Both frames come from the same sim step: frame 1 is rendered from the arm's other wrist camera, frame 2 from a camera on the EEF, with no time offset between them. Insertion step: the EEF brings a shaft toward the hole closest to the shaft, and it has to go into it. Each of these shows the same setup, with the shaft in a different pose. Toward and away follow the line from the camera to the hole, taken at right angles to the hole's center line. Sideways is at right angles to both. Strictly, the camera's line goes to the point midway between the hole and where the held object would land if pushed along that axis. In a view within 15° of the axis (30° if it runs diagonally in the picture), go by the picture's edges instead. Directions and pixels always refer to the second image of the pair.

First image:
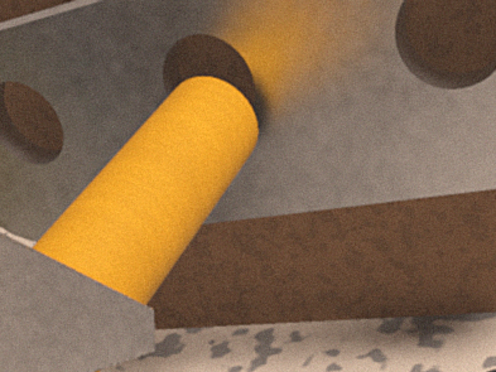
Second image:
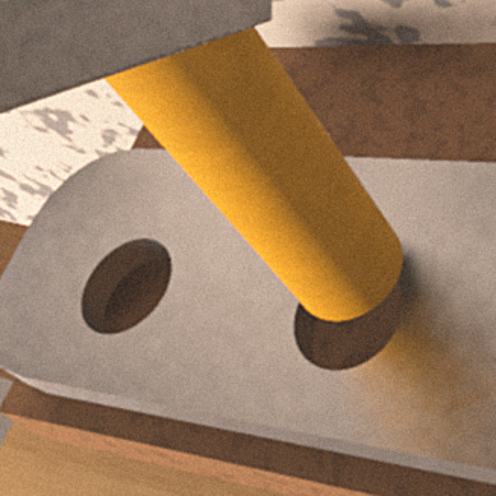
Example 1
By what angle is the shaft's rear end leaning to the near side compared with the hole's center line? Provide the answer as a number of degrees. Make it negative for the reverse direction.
-1
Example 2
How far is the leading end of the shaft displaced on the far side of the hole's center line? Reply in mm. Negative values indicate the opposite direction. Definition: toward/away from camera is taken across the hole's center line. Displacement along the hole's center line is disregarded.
4
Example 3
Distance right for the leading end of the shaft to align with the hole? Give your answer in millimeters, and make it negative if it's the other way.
-5
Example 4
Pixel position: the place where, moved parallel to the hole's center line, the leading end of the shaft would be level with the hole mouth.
(358, 278)

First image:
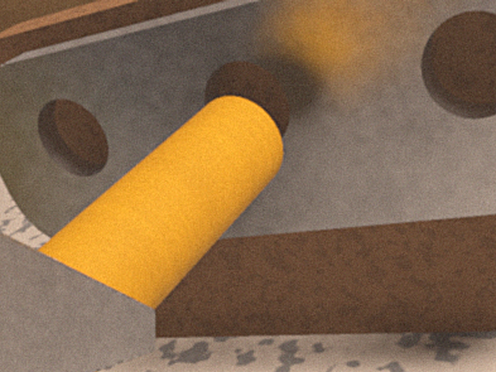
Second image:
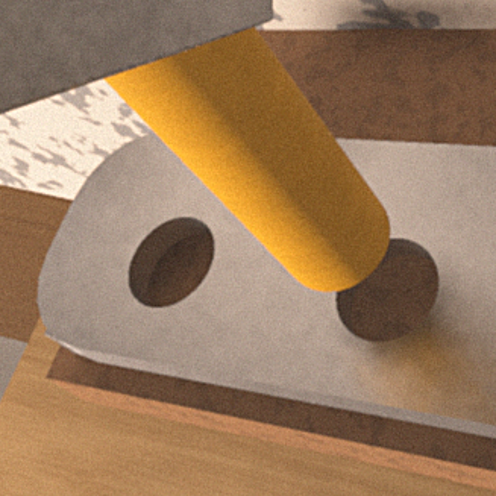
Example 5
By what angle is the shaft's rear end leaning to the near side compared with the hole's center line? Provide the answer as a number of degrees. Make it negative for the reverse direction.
2
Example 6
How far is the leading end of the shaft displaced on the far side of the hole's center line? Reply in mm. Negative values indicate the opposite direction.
5
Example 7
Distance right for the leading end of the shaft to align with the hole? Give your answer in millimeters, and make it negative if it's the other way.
1
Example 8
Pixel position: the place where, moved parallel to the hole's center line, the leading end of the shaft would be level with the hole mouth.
(369, 274)

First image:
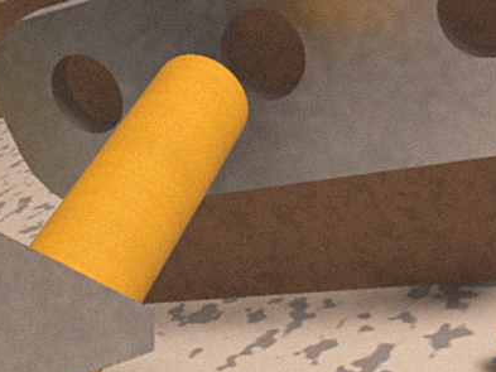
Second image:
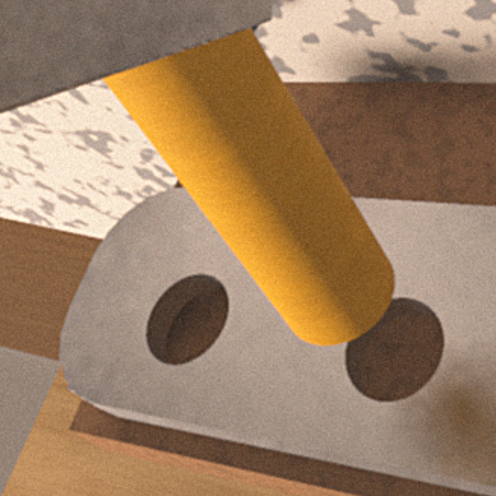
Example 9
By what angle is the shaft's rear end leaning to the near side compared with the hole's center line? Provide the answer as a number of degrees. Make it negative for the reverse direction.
-5
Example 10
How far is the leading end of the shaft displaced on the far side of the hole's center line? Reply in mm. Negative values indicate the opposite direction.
-3
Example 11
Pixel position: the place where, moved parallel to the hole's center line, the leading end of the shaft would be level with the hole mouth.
(402, 355)

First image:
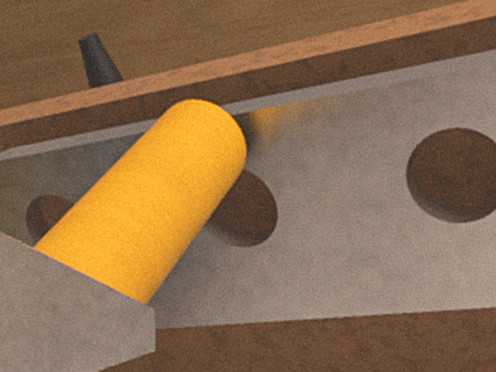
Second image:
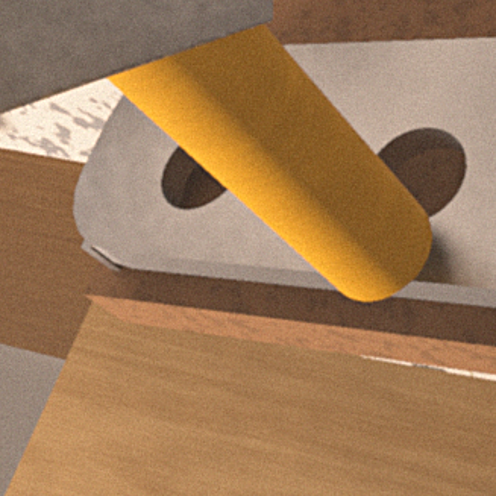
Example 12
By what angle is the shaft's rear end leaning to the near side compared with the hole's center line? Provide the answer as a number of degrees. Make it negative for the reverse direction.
-2
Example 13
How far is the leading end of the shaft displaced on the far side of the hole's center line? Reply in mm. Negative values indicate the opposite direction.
-11
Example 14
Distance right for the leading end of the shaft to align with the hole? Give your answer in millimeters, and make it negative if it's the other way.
13
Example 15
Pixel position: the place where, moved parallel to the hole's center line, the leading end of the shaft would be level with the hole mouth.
(390, 258)
